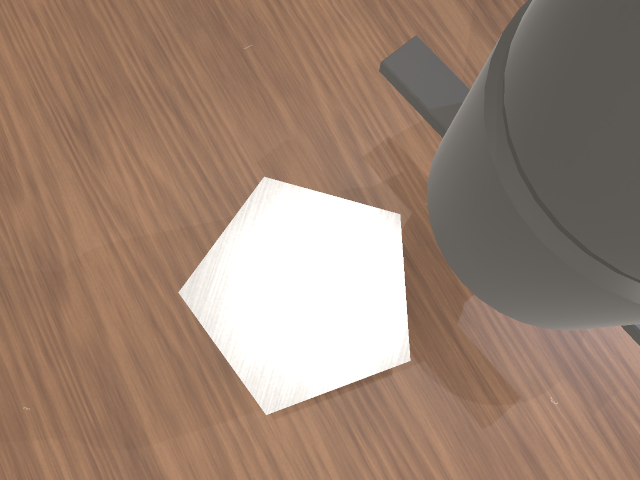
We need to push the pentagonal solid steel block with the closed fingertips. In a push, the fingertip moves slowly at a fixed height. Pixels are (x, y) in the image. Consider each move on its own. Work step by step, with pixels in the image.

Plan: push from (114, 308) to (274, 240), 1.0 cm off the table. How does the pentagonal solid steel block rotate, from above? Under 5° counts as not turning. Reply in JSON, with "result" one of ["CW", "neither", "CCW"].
Center of mass: (305, 295)
Looking along the push, its line passes 2.5 cm left of the center of mass.
Pushing on the left turns it clockwise.
Answer: {"result": "CW"}

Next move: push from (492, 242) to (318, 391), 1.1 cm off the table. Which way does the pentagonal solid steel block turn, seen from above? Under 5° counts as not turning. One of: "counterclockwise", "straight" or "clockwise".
Center of mass: (305, 295)
Looking along the push, its line passes 2.8 cm left of the center of mass.
Pushing on the left turns it clockwise.
Answer: clockwise
